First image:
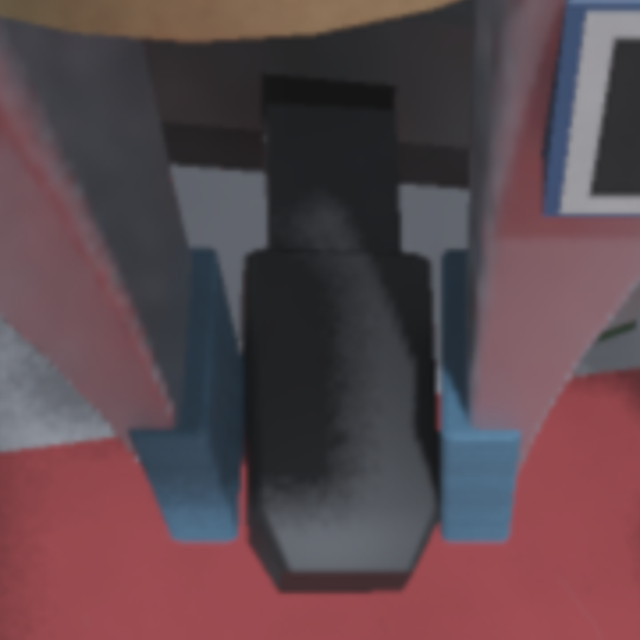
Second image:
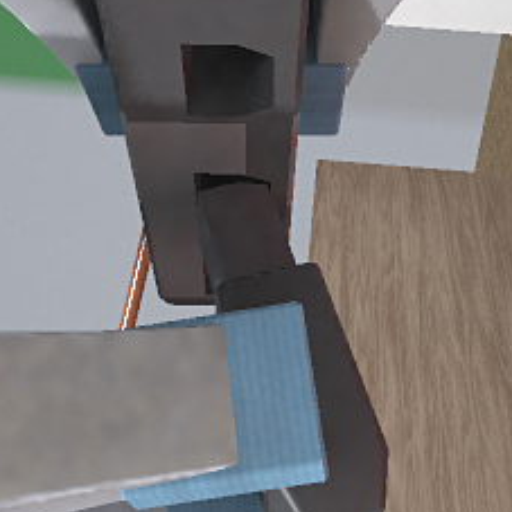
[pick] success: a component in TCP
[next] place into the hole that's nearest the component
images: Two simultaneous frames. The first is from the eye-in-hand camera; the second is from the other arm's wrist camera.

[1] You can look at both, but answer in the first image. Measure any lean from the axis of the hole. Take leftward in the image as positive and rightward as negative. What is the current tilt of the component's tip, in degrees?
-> 4°

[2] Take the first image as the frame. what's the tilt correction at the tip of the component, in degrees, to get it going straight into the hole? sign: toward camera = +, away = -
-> -17°

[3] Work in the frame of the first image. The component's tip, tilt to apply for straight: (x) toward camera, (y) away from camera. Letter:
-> y

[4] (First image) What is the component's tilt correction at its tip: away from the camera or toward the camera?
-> The tip needs 17° away from the camera.

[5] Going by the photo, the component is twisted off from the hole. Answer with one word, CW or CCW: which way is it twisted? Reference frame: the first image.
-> CW

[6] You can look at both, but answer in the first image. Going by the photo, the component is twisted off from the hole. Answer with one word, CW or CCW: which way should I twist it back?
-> CCW

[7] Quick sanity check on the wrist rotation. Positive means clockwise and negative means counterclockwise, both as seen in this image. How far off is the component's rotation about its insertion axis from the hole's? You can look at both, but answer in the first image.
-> 3°
